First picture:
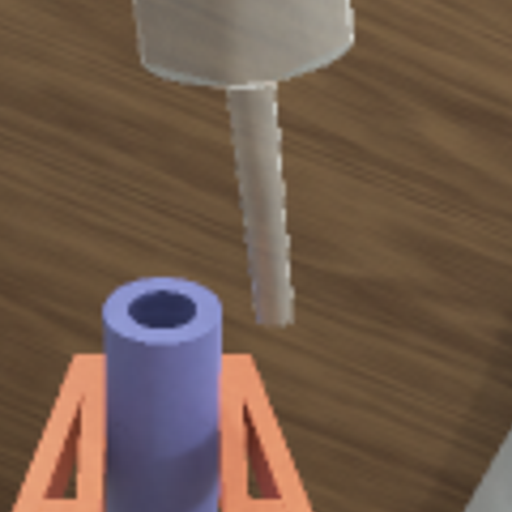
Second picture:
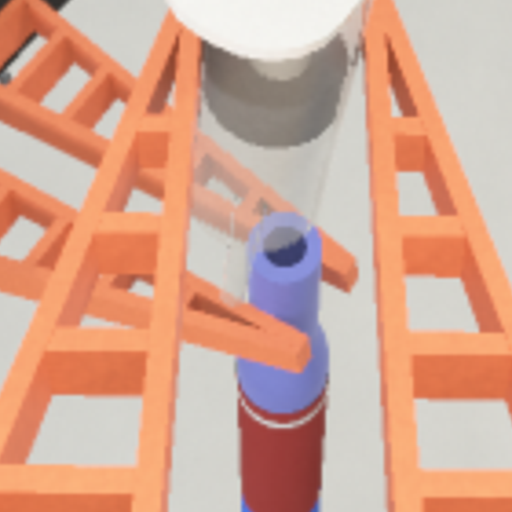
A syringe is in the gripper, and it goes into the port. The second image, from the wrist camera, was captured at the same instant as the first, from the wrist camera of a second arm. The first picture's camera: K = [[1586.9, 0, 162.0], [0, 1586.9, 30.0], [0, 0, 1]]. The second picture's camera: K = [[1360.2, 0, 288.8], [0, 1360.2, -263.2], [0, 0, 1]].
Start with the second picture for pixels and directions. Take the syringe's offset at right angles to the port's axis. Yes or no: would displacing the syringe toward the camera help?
No
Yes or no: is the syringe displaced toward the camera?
Yes
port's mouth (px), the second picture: (284, 246)
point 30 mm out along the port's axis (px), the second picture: (286, 122)
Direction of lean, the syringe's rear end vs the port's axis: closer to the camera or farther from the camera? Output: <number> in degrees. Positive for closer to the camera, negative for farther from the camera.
-4
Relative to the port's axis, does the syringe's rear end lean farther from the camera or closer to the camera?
farther
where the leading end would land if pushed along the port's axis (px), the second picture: (233, 296)
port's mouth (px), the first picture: (162, 309)
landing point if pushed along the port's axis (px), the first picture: (274, 323)
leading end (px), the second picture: (233, 295)
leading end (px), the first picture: (274, 317)
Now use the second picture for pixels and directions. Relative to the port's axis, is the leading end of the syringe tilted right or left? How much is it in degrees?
left, 7°
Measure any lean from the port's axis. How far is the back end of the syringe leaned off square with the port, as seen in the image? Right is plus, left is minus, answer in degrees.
7°
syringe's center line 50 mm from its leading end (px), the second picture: (280, 49)
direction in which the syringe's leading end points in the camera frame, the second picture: [-0.13, 0.78, 0.62]
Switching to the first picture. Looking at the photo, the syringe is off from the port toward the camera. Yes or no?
Yes
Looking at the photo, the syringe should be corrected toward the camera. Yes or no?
No
